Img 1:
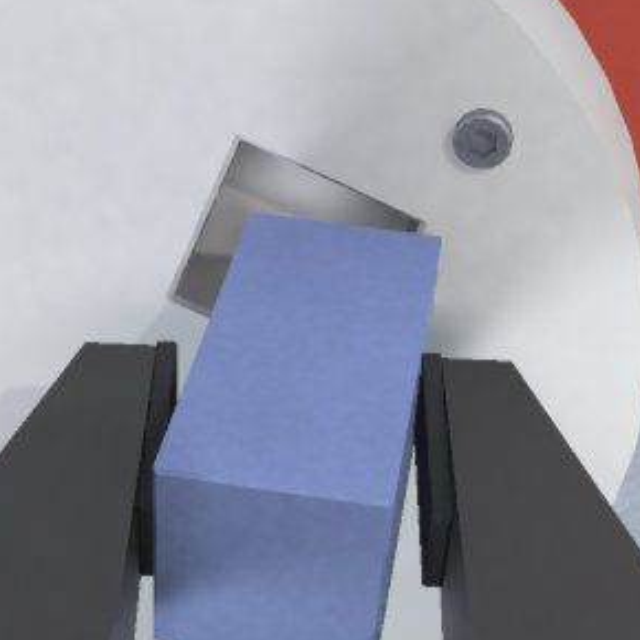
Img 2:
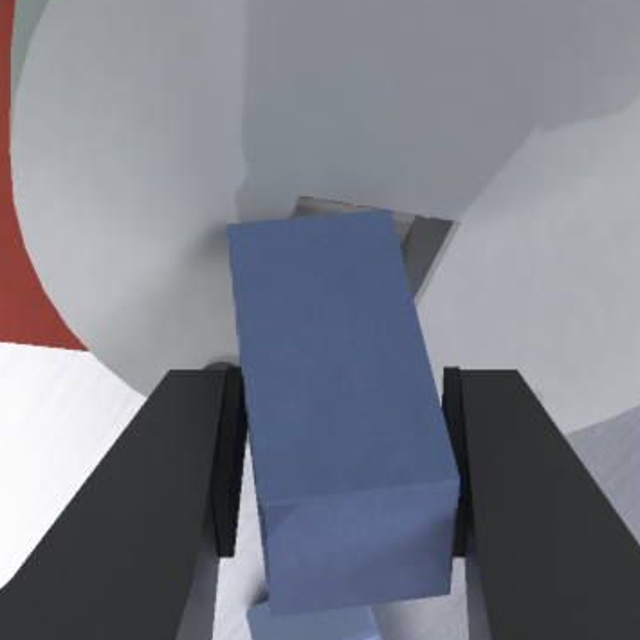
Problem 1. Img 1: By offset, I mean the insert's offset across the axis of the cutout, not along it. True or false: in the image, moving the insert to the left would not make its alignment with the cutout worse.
True
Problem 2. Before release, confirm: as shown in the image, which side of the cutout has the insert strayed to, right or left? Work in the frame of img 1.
Right
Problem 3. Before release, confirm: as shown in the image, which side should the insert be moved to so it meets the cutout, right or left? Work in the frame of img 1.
Left
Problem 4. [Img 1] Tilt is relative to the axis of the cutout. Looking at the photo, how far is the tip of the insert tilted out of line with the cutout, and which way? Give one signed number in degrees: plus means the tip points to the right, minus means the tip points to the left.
-2°
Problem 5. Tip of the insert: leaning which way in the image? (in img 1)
Left
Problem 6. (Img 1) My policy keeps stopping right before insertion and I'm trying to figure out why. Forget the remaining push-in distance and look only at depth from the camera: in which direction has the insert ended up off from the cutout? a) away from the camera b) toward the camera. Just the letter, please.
a
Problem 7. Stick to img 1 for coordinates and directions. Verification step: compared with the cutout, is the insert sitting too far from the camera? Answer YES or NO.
YES
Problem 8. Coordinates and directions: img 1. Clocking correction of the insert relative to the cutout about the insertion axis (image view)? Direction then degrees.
CW 19 deg
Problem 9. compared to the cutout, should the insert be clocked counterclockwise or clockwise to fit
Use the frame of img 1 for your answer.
clockwise
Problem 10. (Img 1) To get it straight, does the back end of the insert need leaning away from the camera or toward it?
Toward the camera
